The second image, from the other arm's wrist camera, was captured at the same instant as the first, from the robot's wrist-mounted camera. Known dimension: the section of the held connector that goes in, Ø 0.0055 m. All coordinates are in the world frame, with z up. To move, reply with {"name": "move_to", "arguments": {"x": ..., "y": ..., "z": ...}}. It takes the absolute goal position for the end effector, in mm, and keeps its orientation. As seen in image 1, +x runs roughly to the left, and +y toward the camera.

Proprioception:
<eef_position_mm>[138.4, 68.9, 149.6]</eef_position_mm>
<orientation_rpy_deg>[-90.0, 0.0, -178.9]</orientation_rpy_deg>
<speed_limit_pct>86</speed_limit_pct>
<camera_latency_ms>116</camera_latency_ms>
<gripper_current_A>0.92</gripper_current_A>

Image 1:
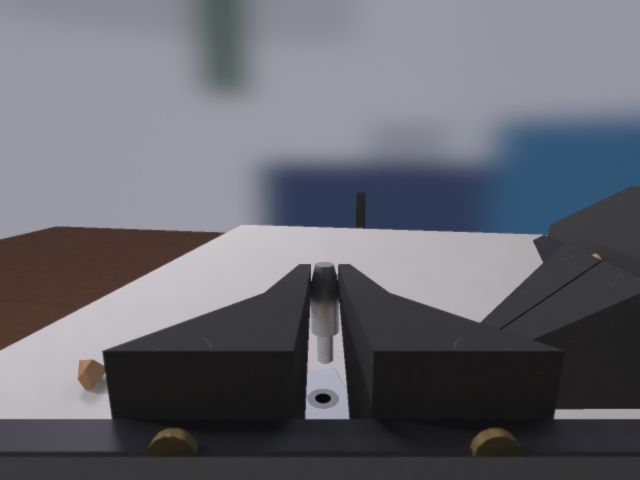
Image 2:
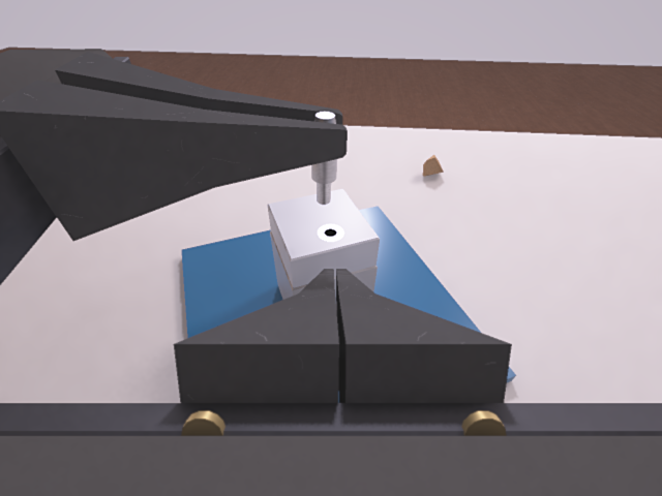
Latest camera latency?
116 ms
